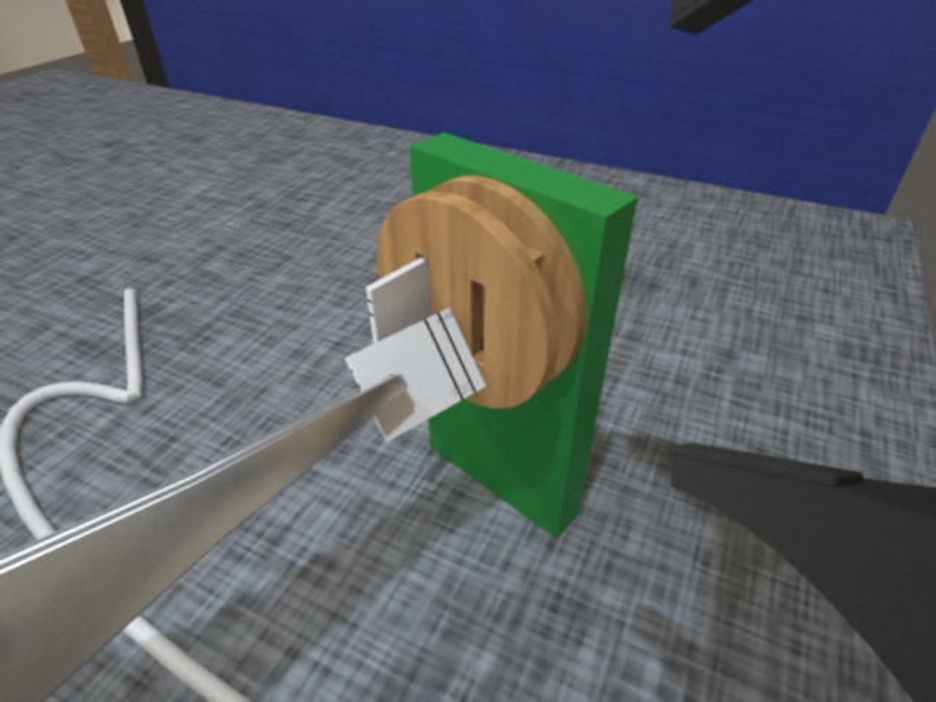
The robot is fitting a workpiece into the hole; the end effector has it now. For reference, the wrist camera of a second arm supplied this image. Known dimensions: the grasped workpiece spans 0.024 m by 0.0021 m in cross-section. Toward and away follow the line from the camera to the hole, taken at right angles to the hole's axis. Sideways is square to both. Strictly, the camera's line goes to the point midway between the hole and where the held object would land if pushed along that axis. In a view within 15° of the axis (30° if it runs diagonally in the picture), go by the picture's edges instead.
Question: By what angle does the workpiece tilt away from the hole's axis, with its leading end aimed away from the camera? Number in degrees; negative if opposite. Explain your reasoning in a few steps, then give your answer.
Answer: Leading end at (466, 347)
20 mm back along its center line: (405, 379)
If it were straight, that would be at (414, 383)
The difference has a component of 6.2 px further from the camera
At about 1.82 px/mm, that's 6.2 / 1.82 = 3.4 mm
Its back end leans asin(3.4 / 20) = 10° that way, so its leading end points nearer to the camera
Answer: -10

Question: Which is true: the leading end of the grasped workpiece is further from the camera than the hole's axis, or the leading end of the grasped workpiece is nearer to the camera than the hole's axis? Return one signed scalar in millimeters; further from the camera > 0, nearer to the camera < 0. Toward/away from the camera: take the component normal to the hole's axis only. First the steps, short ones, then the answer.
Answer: Leading end at (466, 347), hole at (476, 324)
Gap along the axis ≈ 2.4 mm
Pushed straight in, it lands at (472, 343)
Its miss has a component of 14.5 px further from the camera
Scale that way ≈ 2.12 px/mm
Offset = 14.5 / 2.12 = 6.8 mm
Answer: 6.8

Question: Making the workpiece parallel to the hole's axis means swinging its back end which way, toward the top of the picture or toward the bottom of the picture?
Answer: down

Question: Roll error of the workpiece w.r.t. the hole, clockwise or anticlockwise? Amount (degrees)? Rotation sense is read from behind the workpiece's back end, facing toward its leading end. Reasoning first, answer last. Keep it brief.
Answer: Across its leading end, its midline runs from (448, 308) to (484, 386)
Matched to the hole, that would run from (464, 313) to (468, 378)
So it's rolled about 40° anticlockwise
Answer: 40° anticlockwise

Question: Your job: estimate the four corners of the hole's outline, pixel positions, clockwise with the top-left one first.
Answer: (470, 280), (483, 286), (482, 364), (470, 358)

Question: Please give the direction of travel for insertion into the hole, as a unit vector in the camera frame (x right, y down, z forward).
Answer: [0.67, -0.48, 0.57]

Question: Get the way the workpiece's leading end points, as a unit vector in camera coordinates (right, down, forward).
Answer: [0.80, -0.42, 0.42]
